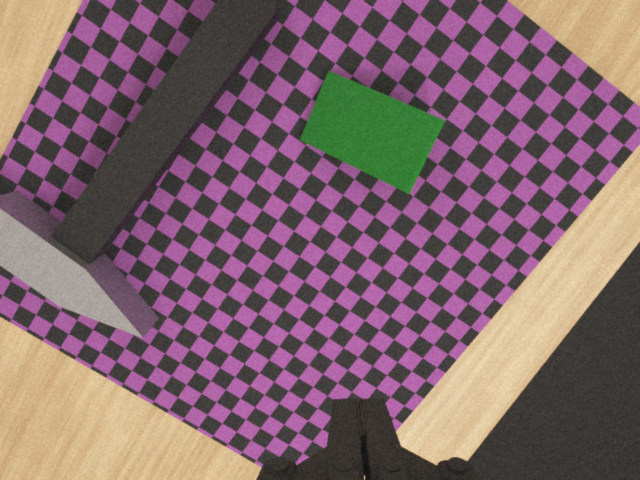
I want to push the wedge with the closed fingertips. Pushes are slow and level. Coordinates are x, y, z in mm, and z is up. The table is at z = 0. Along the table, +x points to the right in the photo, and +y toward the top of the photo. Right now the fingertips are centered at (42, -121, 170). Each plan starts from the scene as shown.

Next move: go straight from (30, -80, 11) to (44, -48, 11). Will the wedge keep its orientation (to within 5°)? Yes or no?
No

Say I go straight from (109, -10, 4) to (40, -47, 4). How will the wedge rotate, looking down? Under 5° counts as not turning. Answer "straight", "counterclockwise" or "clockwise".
counterclockwise

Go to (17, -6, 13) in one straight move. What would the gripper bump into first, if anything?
Nothing

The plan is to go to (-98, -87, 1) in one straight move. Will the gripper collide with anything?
Yes

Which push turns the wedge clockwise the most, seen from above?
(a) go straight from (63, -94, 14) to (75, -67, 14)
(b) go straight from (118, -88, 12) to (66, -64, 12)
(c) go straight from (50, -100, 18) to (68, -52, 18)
(b)

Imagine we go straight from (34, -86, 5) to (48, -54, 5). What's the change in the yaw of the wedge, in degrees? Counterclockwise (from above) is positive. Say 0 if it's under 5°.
-18

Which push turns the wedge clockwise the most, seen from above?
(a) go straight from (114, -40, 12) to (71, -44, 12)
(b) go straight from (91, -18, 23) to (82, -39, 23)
(b)

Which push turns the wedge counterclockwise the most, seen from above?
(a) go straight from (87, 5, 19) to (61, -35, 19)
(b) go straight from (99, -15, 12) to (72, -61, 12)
(a)

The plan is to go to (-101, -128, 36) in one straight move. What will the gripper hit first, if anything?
Nothing
